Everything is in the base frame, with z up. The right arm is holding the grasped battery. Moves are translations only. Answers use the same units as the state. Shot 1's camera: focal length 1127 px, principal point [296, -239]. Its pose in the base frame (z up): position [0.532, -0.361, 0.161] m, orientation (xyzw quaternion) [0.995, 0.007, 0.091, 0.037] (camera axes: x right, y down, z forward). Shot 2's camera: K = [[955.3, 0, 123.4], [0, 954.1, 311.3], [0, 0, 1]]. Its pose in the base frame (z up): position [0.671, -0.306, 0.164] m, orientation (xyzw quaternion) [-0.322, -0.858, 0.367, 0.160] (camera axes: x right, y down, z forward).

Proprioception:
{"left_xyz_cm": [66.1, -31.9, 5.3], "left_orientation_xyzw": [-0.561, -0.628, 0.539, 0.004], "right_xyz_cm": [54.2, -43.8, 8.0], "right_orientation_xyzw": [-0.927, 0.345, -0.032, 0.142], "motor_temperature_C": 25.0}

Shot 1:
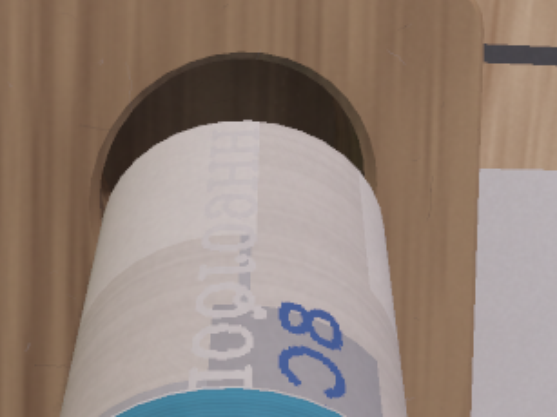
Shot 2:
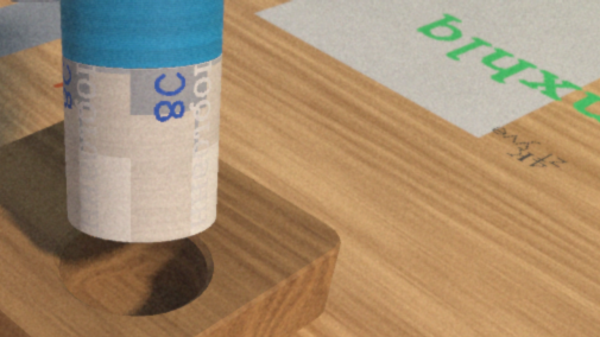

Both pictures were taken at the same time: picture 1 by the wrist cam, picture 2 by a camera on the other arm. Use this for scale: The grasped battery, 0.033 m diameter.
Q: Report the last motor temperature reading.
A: 25.0 C
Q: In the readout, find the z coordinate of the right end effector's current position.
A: 8.0
